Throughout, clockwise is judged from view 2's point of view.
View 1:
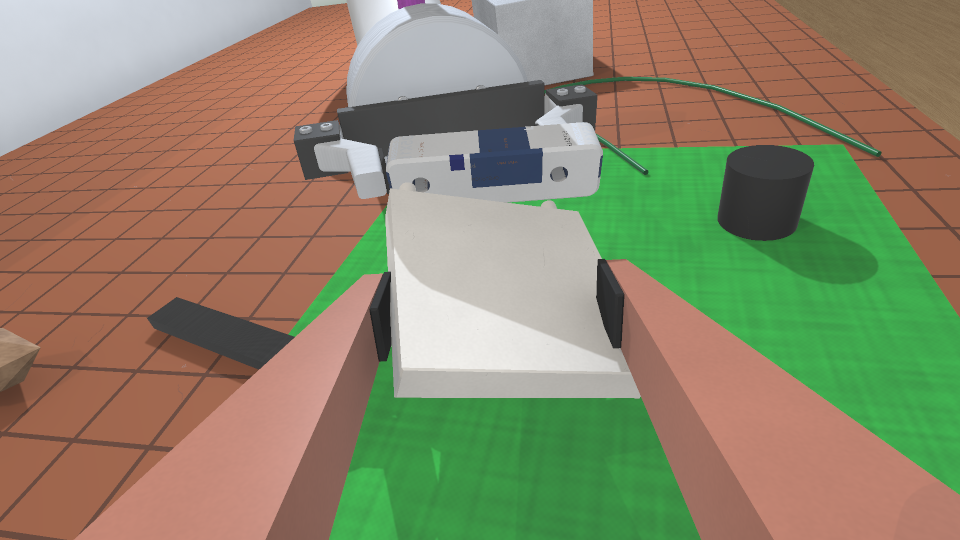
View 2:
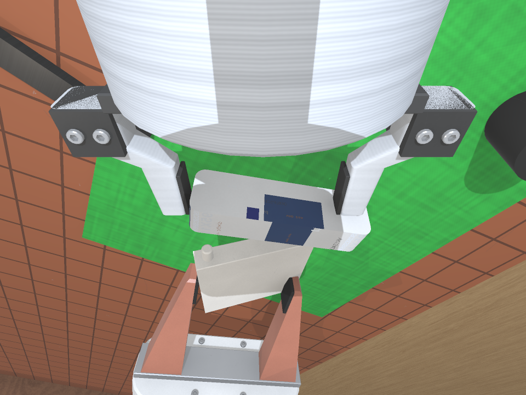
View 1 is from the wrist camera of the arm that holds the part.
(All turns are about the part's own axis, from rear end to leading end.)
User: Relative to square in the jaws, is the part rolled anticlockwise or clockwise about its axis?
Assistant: anticlockwise
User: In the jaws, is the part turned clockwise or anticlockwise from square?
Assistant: anticlockwise
